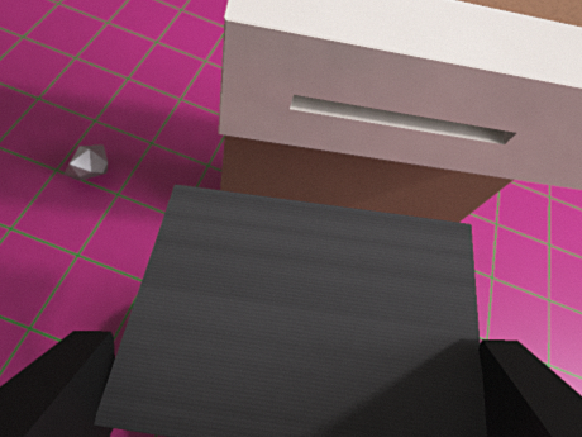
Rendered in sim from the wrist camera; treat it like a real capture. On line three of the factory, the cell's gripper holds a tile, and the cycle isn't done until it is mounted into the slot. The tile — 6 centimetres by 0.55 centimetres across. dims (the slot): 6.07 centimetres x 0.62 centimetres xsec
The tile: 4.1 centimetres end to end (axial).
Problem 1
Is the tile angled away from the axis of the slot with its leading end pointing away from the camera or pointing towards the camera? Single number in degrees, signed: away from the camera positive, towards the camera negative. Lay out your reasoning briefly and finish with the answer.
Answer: If it were straight, the tile would be seen about 66° from end-on
It's seen about 66° from end-on
Its back end leans 66 - 66 = 0°
Final answer: 0
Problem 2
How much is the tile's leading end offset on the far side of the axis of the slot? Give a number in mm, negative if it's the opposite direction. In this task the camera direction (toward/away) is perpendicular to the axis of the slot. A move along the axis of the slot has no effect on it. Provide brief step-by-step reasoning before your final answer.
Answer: Leading end at (320, 209), slot at (405, 121)
Gap along the axis ≈ 30.8 mm
Pushed straight in, it lands at (325, 91)
Its miss has a component of 31.1 px towards the camera
Scale that way ≈ 2.38 px/mm
Offset = 31.1 / 2.38 = 13.1 mm
Final answer: -13.1
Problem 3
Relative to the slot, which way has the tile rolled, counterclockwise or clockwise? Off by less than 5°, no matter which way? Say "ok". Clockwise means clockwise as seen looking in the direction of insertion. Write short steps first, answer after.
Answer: Across its leading end, its midline runs from (177, 190) to (467, 228)
Matched to the slot, that would run from (174, 178) to (457, 237)
So it's rolled about 10° counterclockwise
Final answer: Counterclockwise
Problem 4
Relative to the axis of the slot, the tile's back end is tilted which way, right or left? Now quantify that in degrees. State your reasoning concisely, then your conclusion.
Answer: Leading end at (320, 209)
30 mm back along its center line: (299, 372)
If it were straight, that would be at (312, 374)
The difference has a component of 13.4 px left
At about 5.88 px/mm, that's 13.4 / 5.88 = 2.3 mm
Its back end leans asin(2.3 / 30) = 4° that way, so its leading end points right
Final answer: 4° left
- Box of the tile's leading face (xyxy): [174, 183, 471, 233]
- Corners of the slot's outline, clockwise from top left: (293, 94), (517, 132), (504, 144), (289, 109)
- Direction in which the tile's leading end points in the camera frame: [0.13, -0.82, 0.56]
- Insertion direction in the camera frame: [0.05, -0.83, 0.55]
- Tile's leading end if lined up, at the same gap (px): (413, 233)
